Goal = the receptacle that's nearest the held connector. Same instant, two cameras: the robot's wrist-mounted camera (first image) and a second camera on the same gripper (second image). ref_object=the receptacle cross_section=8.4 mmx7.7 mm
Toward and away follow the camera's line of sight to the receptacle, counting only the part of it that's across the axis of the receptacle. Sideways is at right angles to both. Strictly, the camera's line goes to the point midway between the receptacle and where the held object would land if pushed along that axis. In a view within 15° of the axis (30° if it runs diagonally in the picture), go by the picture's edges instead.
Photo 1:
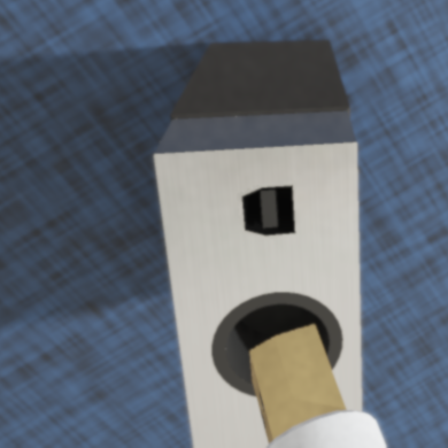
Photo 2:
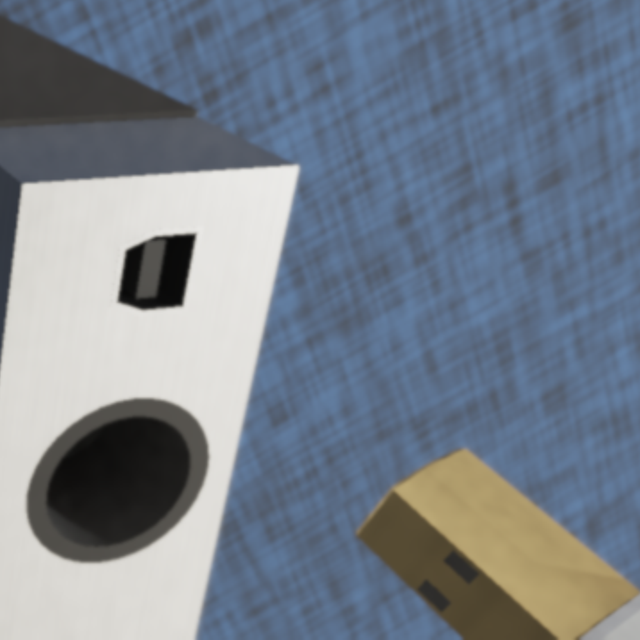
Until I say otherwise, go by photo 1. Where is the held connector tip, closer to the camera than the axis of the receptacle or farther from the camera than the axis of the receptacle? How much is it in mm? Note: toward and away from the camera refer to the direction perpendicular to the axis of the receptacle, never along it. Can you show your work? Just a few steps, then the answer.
Photo 1: leading end at (282, 354), receptacle at (268, 211)
Photo 2: leading end at (403, 494), receptacle at (155, 272)
Let g be the gap along the axis, d the offset away from photo 1's camera, and s the offset to the right in photo 1
s ≈ 2.5 mm
In photo 1 it looks 16.0 mm out along the axis: 0.46 g + 0.89 d - 0.02 s = 16.0
In photo 2 it looks 22.4 mm out along the axis: 0.69 g + 0.39 d + 0.61 s = 22.4
Solving: g = 28.3 mm, d = 3.4 mm
=> 3.4 mm farther
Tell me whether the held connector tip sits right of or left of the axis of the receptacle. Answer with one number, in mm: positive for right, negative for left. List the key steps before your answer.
Leading end at (282, 354), receptacle at (268, 211)
Gap along the axis ≈ 28.2 mm
Pushed straight in, it lands at (284, 231)
Its miss has a component of 16.1 px right
Scale that way ≈ 6.59 px/mm
Offset = 16.1 / 6.59 = 2.4 mm
=> 2.4
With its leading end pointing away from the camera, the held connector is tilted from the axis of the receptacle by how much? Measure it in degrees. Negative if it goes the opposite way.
-15
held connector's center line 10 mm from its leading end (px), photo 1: (308, 435)
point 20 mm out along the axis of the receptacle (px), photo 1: (264, 286)
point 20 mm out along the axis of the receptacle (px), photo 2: (305, 389)
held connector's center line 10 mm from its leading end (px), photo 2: (543, 620)
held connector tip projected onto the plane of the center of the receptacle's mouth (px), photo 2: (168, 303)
